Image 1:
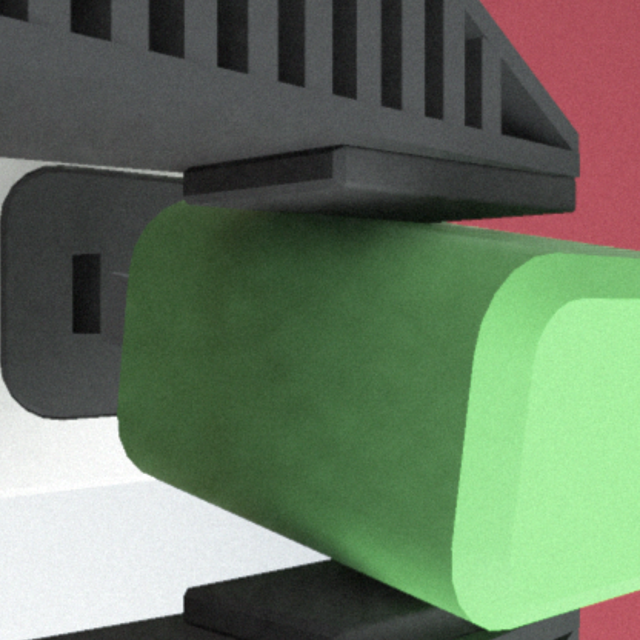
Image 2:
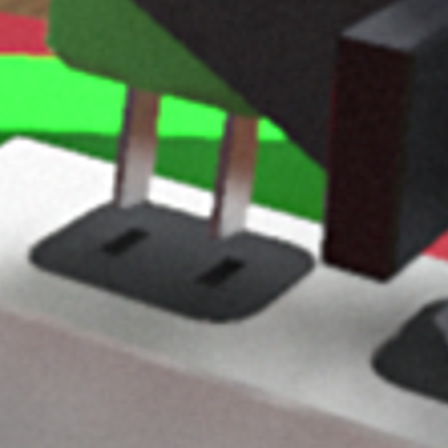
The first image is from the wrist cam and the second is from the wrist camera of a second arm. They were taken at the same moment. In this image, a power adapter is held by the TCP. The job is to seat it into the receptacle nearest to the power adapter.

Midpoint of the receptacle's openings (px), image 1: (148, 294)
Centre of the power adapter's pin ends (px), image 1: (174, 307)
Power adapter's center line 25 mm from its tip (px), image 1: (344, 353)
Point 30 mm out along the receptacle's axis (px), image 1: (354, 289)
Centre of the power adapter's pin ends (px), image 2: (177, 220)
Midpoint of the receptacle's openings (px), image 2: (172, 256)
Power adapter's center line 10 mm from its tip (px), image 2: (188, 134)
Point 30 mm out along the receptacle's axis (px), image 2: (184, 4)
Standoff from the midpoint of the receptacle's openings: 3.9 mm
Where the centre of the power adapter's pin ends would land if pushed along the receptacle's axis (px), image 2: (175, 251)
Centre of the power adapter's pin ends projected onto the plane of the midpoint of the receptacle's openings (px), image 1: (151, 307)

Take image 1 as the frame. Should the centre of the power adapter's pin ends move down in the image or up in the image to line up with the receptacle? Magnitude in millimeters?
1.3 mm up

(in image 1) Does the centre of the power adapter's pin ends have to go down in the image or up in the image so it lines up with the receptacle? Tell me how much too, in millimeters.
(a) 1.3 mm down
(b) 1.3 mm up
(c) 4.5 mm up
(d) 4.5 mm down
b

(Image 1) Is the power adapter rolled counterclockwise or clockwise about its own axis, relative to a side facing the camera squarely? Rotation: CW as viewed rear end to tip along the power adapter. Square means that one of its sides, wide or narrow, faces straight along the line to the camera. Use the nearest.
Counterclockwise

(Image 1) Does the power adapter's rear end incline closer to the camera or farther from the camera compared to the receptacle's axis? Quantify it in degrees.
0.5° closer

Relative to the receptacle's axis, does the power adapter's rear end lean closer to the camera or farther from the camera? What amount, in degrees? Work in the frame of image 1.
0.5° closer

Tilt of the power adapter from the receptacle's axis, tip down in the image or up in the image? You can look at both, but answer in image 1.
Up

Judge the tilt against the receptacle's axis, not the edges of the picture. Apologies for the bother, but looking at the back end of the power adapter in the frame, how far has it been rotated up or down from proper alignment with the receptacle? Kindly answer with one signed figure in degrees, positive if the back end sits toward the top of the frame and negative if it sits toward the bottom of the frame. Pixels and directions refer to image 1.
-8.9°
